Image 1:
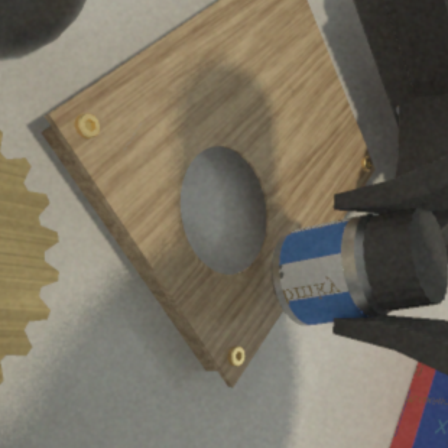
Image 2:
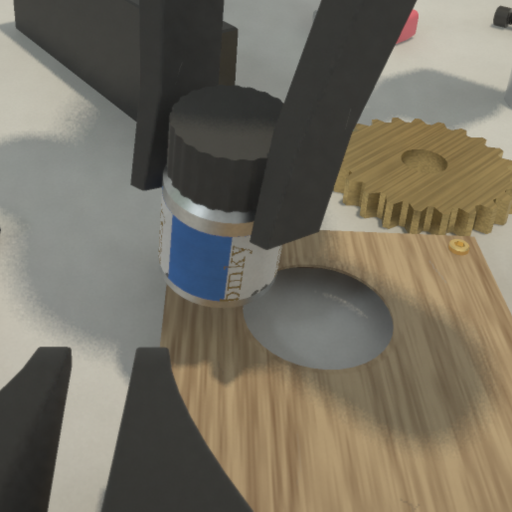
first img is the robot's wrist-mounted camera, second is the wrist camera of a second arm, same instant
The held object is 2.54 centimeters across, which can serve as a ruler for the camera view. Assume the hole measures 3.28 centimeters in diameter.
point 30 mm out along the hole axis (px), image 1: (330, 198)
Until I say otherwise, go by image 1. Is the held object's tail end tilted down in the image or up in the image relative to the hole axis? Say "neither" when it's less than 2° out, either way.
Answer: up
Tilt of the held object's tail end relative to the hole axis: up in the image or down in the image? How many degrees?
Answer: up, 6°
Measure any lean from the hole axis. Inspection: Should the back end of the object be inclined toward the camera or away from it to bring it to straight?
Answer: The back end should be inclined 4° toward the camera.
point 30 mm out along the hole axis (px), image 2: (333, 195)
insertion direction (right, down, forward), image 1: [-0.87, 0.06, 0.48]
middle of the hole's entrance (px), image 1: (230, 210)
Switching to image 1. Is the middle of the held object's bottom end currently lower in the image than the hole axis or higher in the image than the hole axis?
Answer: lower
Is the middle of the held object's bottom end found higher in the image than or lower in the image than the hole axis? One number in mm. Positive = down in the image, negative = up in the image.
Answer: 19.1
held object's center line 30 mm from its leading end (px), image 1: (397, 260)
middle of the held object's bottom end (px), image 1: (294, 278)
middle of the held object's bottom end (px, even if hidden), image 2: (217, 268)
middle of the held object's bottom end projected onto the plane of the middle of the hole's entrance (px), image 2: (215, 301)
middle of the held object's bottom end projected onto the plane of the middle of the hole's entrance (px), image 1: (266, 280)
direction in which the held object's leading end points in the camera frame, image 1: [-0.89, 0.17, 0.42]
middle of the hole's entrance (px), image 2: (317, 309)
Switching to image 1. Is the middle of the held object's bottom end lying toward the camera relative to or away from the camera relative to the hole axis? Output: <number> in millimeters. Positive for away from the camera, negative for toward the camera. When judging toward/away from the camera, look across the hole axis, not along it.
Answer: 11.9
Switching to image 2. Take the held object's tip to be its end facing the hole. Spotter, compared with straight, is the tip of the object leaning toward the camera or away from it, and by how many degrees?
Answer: Away from the camera, 6°
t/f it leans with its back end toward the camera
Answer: true
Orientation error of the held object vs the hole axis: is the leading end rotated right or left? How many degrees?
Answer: left, 3°
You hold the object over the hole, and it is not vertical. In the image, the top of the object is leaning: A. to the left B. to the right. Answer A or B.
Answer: B
